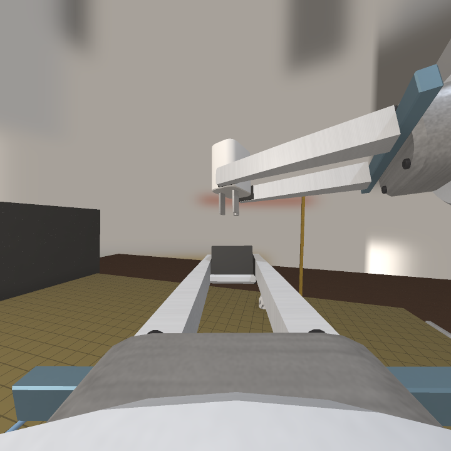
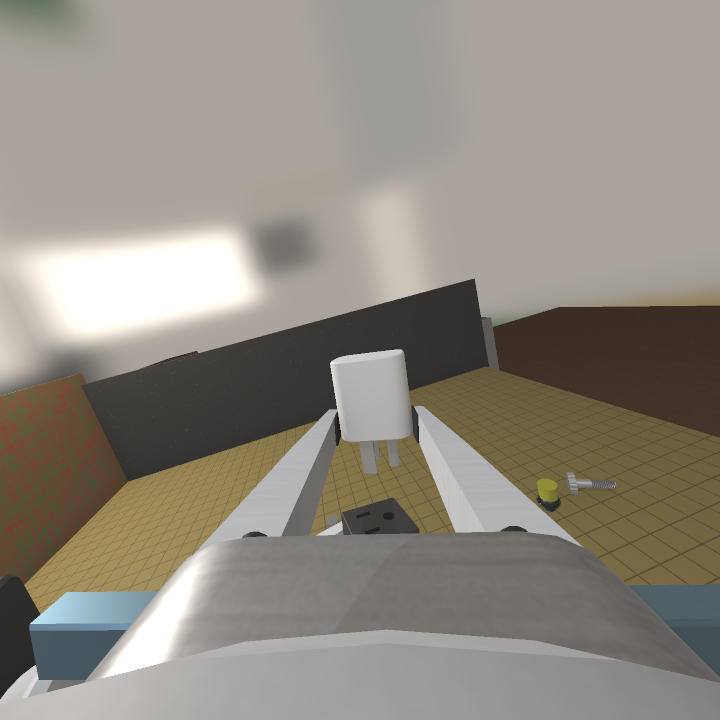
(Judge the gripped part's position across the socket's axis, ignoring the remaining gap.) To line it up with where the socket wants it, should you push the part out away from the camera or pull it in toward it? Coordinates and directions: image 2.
Pull in
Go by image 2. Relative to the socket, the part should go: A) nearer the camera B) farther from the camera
A
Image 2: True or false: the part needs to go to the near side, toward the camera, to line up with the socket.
True
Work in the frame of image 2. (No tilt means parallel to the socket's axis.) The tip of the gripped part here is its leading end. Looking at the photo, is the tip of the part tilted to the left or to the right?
To the right.
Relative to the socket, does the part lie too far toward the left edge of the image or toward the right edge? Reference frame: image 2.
It lies too far toward the right edge.
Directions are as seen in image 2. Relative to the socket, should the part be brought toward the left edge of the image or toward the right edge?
It should be brought toward the left edge.
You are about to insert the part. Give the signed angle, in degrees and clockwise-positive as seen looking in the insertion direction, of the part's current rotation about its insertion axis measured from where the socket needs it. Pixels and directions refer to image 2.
+30°
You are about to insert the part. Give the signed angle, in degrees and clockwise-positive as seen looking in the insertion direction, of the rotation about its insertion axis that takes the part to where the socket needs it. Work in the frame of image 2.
-30°
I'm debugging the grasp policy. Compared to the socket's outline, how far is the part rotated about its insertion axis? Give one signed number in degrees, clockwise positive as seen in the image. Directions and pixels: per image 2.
30°
